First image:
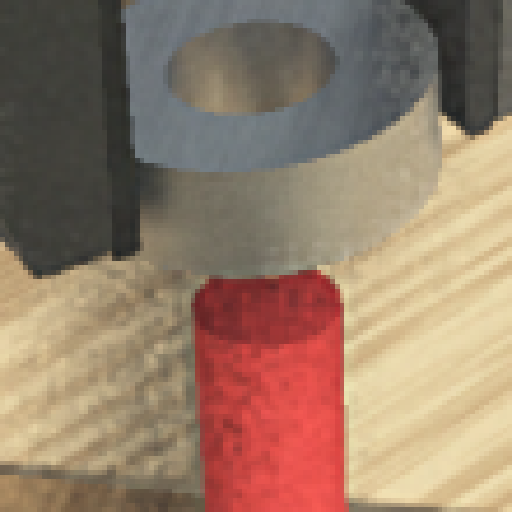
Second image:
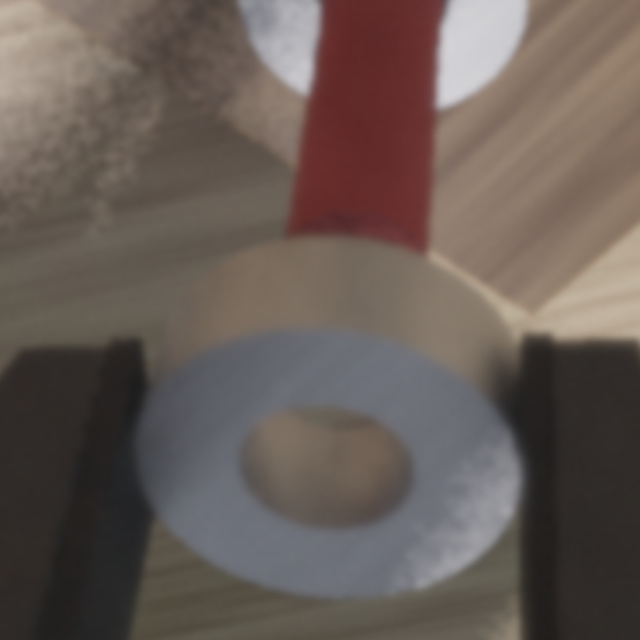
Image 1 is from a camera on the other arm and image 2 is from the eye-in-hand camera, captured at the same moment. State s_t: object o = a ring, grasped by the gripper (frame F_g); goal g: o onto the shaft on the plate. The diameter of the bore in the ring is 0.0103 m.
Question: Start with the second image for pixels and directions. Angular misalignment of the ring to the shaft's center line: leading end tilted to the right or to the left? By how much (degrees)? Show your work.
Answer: Leading end at (343, 370)
10 mm back along its center line: (320, 503)
If it were straight, that would be at (328, 503)
The difference has a component of 7.8 px to the left
At about 17.8 px/mm, that's 7.8 / 17.8 = 0.4 mm
Its rear end leans asin(0.4 / 10) = 2° that way, so its leading end points to the right
Answer: right, 2 degrees
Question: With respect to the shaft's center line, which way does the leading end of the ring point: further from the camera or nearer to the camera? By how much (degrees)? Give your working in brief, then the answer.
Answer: Leading end at (343, 370)
10 mm back along its center line: (320, 503)
If it were straight, that would be at (328, 503)
The difference has a component of 0.9 px further from the camera
At about 12.29 px/mm, that's 0.9 / 12.29 = 0.1 mm
Its rear end leans asin(0.1 / 10) = 1° that way, so its leading end points nearer to the camera
Answer: nearer, 1 degree
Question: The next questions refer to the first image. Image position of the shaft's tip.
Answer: (267, 303)
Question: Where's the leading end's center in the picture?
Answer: (260, 174)
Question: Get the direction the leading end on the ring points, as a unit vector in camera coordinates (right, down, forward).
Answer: [0.11, 0.73, 0.68]
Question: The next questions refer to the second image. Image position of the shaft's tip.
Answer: (354, 266)
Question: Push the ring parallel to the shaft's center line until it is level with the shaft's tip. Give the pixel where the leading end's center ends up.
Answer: (354, 263)
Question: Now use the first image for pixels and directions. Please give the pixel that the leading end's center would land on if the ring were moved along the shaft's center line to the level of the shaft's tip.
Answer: (265, 301)
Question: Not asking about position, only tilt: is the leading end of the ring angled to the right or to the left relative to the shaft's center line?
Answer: right
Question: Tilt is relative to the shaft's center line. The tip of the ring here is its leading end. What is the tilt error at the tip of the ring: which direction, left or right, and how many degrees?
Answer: Right, 2°
